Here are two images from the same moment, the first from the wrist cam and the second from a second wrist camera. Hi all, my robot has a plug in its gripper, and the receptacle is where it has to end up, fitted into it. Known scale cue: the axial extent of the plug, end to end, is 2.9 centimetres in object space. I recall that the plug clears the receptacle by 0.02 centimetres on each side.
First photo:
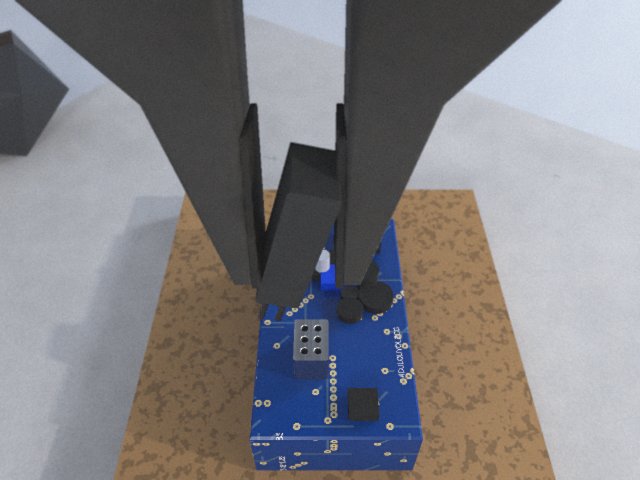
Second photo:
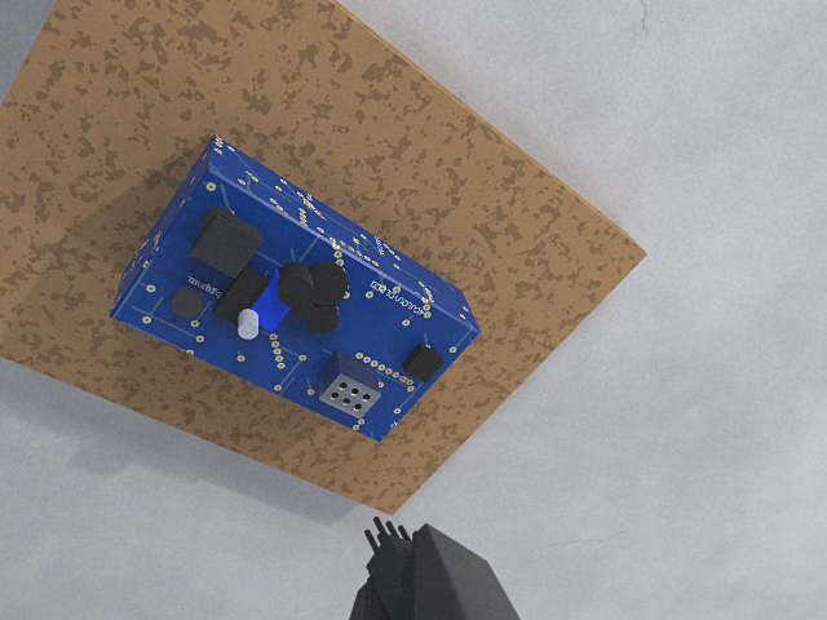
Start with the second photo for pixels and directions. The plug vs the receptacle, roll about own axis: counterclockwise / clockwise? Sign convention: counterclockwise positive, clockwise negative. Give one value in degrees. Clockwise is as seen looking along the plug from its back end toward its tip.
0
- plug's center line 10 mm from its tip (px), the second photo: [407, 573]
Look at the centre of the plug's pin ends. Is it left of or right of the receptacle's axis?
right
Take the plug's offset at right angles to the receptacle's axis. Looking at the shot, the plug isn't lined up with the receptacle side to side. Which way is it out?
Right
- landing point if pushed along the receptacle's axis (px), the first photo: [278, 375]
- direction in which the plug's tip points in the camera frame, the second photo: [-0.38, -0.37, 0.85]
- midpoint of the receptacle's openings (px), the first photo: [311, 339]
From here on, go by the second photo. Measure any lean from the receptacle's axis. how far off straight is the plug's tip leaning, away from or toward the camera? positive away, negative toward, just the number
+7°
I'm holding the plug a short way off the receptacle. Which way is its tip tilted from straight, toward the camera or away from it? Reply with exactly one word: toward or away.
away
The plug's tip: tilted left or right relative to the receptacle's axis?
left
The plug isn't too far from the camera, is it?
Yes, it is.
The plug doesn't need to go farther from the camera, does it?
No, it doesn't.
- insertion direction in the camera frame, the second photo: [-0.18, -0.53, 0.83]
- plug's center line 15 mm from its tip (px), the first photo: [290, 244]
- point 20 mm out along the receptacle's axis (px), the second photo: [364, 479]
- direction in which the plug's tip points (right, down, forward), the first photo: [-0.24, 0.61, 0.76]
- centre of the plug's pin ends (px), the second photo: [383, 529]
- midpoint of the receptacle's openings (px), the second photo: [350, 396]
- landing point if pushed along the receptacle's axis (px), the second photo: [366, 434]
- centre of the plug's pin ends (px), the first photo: [270, 303]
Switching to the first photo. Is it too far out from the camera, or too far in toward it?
Too far in toward the camera, 7.3 mm.
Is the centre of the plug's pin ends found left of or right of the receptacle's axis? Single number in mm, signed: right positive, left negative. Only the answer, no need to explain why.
-6.4
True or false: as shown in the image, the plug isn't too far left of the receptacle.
False
